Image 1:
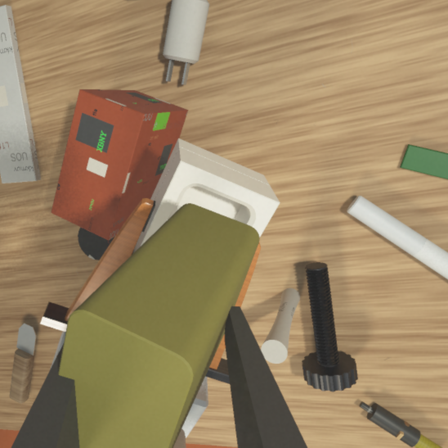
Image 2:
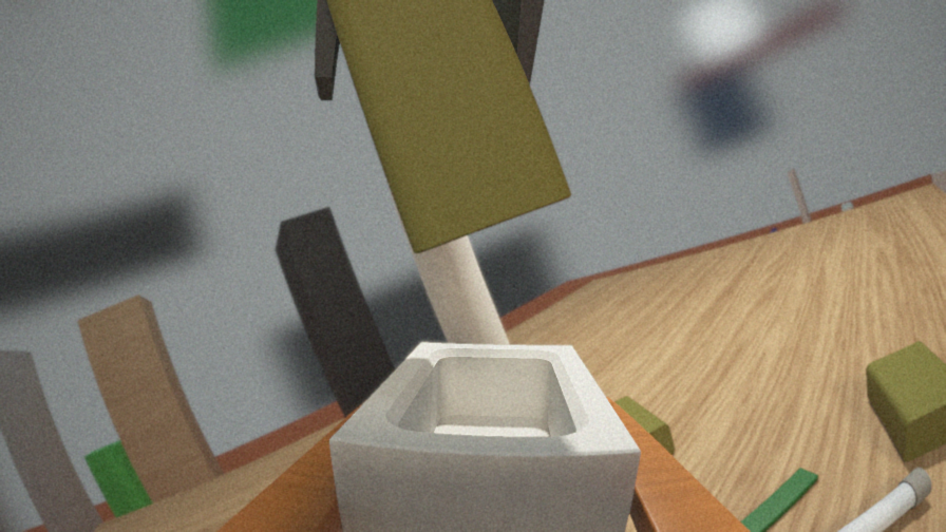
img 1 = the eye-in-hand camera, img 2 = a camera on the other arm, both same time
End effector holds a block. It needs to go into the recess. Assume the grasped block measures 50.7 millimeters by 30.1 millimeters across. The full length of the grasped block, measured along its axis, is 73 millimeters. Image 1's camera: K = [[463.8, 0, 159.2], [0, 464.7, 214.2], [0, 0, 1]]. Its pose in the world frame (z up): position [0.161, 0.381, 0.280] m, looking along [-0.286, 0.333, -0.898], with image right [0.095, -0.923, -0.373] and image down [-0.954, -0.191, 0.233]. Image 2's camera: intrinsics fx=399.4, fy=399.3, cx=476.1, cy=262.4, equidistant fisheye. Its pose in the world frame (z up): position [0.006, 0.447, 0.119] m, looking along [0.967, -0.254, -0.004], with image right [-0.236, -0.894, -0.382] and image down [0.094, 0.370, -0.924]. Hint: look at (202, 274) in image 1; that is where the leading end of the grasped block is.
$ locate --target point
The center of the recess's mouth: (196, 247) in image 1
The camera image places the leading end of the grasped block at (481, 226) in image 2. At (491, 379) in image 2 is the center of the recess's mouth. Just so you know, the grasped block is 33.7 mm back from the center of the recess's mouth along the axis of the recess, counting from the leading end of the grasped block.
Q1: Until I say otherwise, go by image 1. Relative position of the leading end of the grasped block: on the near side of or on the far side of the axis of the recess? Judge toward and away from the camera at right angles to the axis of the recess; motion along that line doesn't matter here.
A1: Near side
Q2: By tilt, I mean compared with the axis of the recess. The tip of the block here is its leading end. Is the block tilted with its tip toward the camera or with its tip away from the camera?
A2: It's tilted 5.8° with its tip away from the camera.
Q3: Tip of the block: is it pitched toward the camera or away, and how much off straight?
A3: Away, 5.8°
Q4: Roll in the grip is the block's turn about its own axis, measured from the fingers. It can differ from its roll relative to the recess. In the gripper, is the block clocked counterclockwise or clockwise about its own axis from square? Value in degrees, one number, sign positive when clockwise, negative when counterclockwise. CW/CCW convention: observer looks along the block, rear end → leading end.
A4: 13.7
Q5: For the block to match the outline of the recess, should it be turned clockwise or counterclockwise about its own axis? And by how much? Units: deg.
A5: 9.8° clockwise
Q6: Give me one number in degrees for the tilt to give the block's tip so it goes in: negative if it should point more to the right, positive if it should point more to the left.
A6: +20.6°
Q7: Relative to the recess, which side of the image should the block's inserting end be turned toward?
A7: Left
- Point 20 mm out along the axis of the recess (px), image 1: (200, 271)
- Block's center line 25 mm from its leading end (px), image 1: (179, 309)
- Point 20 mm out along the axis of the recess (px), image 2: (493, 289)
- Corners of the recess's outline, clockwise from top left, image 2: (440, 349), (549, 351), (582, 430), (390, 423)
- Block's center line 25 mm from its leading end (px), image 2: (443, 124)
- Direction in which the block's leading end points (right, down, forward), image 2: [0.35, 0.93, 0.11]
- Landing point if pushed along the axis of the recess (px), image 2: (479, 370)
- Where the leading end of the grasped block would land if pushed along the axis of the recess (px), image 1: (196, 233)
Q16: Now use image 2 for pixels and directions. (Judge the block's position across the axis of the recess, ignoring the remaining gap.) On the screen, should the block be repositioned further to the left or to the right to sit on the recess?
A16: It should be repositioned further to the right.
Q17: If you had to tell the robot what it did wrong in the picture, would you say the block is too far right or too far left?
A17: I'd say it's too far left.
